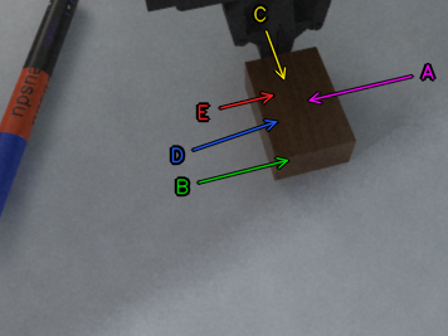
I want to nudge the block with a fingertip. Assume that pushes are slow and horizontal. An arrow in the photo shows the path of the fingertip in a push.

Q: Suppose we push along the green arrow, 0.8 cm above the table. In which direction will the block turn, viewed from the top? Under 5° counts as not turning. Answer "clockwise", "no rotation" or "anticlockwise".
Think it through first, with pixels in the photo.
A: The push goes from [198, 182] to [287, 160].
In the photo, it goes mostly right.
The center of mass is at [296, 111].
The push's line passes below the center of mass.
Pushing right, below the center of mass, turns it counterclockwise.
Answer: anticlockwise
